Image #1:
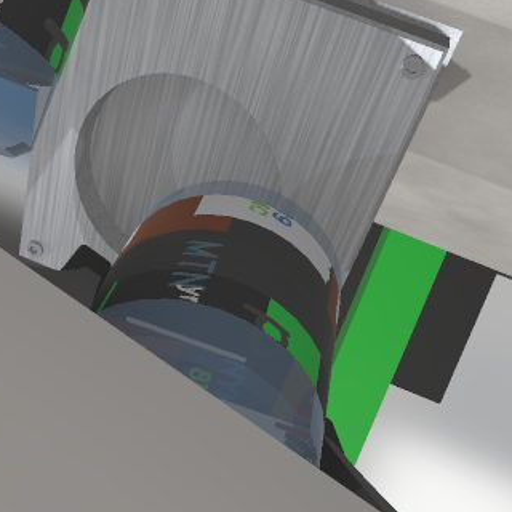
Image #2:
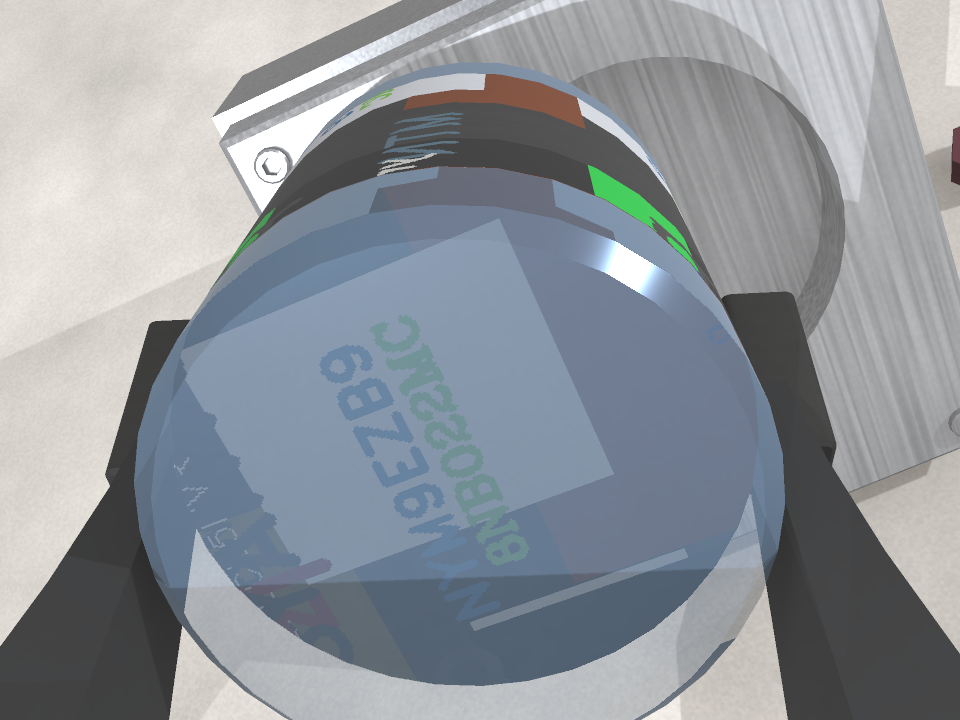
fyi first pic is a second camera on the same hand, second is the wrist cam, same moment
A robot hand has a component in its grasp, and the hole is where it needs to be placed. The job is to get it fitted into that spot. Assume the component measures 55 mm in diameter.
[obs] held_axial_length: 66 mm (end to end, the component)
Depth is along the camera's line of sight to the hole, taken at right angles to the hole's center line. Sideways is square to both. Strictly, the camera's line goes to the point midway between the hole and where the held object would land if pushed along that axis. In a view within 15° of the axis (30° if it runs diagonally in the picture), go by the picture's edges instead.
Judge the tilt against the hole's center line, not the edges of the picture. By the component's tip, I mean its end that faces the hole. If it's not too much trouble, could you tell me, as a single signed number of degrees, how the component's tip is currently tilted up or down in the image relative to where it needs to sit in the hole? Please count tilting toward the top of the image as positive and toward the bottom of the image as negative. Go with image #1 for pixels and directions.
+3°

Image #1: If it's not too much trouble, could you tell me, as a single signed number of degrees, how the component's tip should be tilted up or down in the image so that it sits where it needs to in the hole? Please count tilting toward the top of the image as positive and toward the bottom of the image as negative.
-3°

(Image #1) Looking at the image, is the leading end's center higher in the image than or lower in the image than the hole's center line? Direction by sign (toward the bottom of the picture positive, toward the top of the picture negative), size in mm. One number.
19

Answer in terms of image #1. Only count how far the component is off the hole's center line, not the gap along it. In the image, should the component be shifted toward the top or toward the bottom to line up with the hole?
Toward the top

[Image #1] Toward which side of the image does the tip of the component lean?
Left
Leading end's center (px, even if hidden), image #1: [233, 277]
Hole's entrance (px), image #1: [174, 186]
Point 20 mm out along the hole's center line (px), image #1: [146, 217]
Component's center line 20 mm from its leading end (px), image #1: [217, 321]
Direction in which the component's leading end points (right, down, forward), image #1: [0.22, -0.58, 0.78]
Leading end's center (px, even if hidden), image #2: [477, 265]
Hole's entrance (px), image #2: [654, 254]
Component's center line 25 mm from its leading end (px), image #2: [471, 337]
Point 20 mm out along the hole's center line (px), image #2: [685, 303]
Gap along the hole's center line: 10 mm
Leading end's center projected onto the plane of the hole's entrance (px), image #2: [472, 243]
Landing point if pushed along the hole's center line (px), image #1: [242, 260]

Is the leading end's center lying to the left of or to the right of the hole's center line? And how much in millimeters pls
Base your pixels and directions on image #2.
Left, 23 mm

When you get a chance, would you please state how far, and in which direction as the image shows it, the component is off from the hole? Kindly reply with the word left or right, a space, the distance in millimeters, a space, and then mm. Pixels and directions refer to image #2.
left 23 mm
